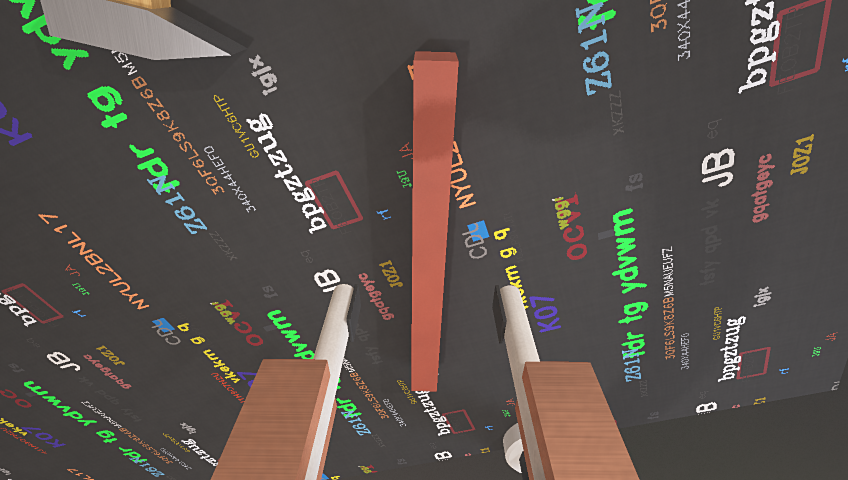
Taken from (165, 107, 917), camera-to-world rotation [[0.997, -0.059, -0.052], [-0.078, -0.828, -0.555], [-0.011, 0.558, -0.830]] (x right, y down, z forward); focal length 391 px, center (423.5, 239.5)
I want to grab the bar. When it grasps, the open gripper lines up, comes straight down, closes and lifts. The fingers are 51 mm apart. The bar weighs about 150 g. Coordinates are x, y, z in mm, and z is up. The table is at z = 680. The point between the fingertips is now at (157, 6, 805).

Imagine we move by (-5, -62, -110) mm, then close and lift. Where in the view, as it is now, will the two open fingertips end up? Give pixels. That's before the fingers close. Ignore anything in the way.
(391, 255) and (463, 256)

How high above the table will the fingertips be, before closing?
15 mm

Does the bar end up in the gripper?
Yes.
